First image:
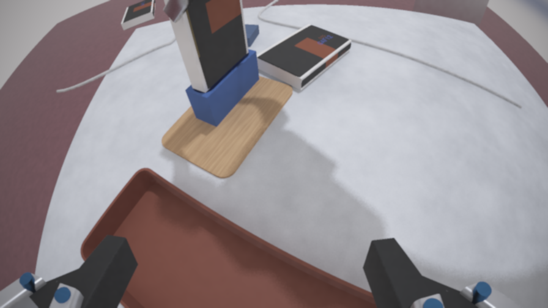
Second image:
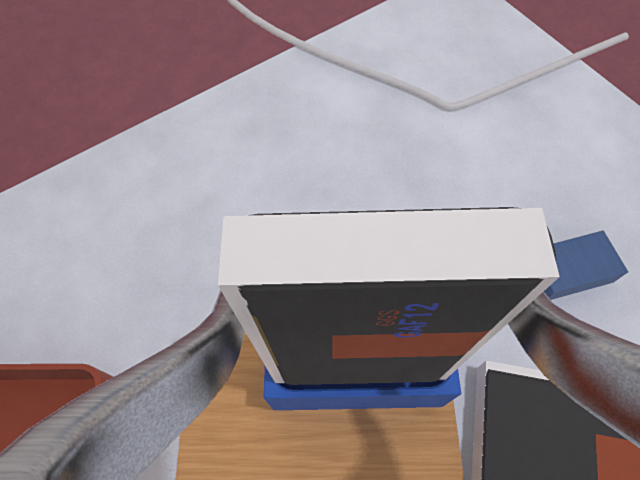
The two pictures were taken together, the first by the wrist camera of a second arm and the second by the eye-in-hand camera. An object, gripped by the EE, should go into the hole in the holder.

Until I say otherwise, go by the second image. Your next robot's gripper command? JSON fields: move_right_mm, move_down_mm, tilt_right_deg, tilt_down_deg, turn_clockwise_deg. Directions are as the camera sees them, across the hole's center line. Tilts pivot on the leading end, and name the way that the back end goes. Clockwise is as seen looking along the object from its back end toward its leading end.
{"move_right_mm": 0.0, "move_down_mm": 0.0, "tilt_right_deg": 0, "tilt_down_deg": 0, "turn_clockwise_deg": 0}
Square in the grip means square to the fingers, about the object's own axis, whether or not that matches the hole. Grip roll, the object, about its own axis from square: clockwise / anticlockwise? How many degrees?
0°
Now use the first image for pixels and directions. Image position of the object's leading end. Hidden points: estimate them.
(222, 68)
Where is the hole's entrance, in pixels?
(222, 68)
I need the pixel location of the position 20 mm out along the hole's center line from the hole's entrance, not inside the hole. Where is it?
(218, 50)
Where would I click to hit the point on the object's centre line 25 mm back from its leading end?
(217, 46)
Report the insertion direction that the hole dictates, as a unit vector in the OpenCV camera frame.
[0.04, 0.56, 0.83]
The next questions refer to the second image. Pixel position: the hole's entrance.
(360, 361)
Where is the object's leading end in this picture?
(360, 361)
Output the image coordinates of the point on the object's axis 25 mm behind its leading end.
(364, 346)
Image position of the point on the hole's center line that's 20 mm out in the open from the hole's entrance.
(363, 349)
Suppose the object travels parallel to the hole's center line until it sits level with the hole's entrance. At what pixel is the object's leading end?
(360, 361)
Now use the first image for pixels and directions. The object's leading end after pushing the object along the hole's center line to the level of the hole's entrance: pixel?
(222, 68)
